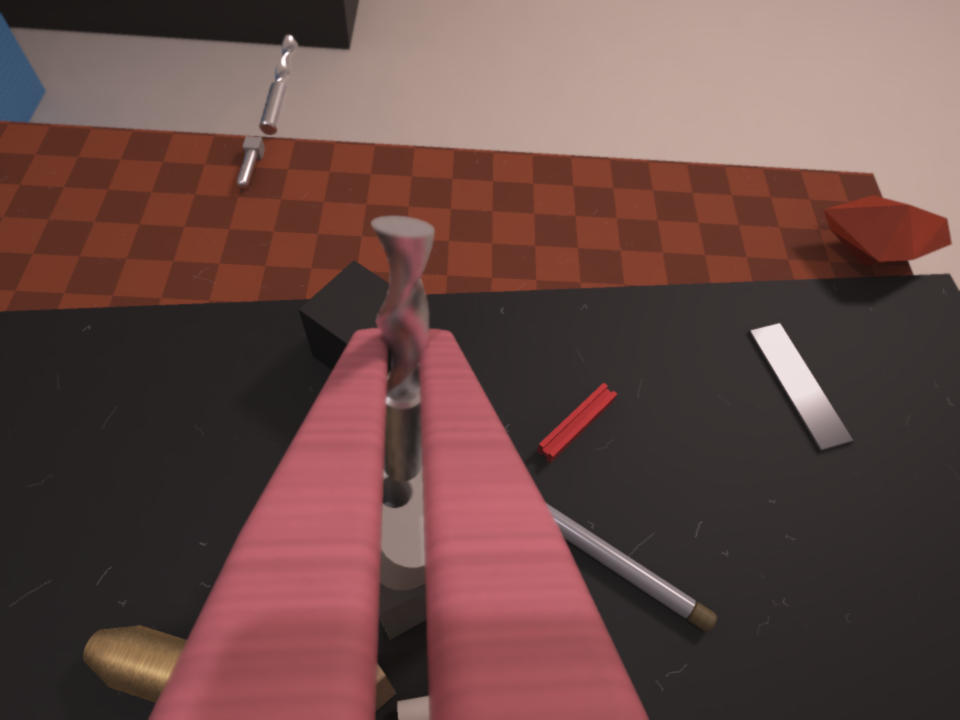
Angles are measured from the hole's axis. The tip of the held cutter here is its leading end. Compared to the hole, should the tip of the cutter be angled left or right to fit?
Left.

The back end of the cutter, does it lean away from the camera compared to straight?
No

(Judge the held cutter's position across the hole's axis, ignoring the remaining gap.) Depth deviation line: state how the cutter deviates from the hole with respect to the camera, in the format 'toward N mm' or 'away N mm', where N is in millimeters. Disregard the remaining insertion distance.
toward 11.6 mm

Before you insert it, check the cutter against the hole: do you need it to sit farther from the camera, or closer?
Farther
